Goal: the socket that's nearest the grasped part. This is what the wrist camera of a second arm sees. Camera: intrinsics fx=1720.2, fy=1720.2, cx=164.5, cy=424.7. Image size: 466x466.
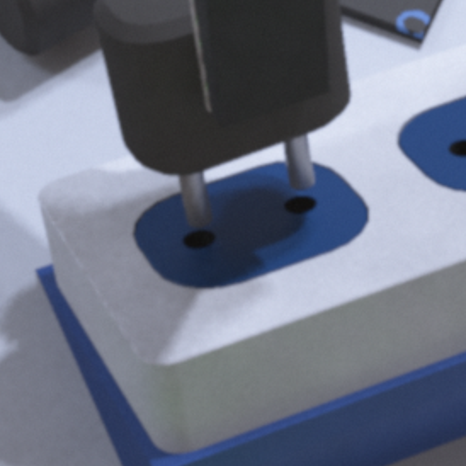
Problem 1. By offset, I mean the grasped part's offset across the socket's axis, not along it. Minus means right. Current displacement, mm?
-0.7 mm
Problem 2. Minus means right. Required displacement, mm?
0.7 mm
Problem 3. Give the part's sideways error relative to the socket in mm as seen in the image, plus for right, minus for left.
+0.7 mm
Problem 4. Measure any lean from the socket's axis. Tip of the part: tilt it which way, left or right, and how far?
2.3° to the left
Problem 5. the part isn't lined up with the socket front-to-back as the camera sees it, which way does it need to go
forward, toward the camera
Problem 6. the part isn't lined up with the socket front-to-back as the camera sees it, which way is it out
back, away from the camera
